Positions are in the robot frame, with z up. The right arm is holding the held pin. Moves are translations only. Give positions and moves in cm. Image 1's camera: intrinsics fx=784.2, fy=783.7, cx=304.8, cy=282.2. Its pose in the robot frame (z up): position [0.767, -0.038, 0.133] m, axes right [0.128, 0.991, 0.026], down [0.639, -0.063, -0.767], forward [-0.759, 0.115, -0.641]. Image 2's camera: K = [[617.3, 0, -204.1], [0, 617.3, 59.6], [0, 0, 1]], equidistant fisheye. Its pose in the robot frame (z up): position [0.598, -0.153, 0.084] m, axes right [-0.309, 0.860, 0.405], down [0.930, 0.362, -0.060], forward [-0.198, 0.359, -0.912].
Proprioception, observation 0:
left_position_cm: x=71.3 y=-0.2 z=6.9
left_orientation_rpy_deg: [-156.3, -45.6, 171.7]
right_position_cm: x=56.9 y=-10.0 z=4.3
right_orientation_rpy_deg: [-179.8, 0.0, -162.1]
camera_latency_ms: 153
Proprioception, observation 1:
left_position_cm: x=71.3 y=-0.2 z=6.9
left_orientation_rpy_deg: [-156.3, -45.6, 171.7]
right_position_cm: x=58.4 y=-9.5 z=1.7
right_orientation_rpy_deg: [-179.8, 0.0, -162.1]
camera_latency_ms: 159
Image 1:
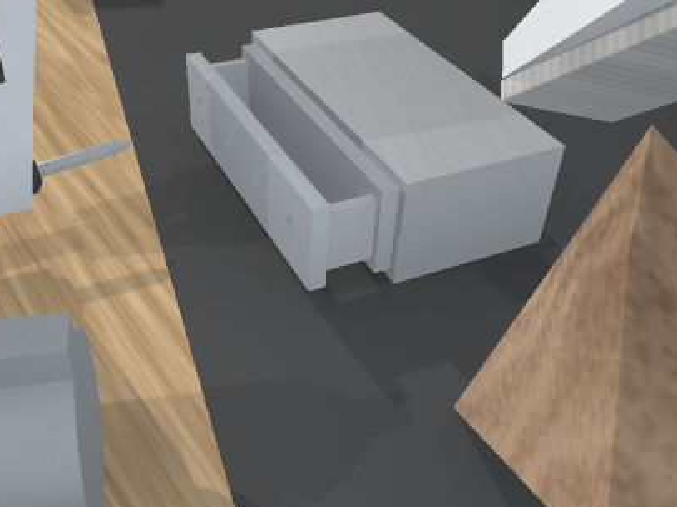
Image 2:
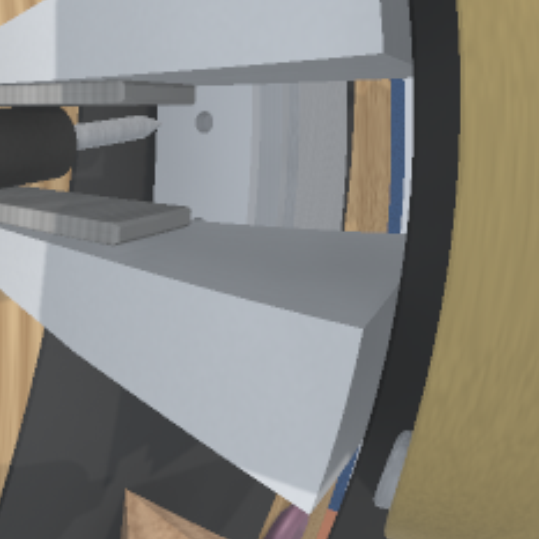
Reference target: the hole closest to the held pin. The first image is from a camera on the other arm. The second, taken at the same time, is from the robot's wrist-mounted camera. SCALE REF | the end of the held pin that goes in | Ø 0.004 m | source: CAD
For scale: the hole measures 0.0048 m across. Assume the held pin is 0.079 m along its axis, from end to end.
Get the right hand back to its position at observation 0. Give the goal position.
x=56.9 y=-10.0 z=4.3
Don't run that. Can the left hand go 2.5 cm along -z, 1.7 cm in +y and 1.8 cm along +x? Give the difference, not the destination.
x=1.8 y=1.7 z=-2.5
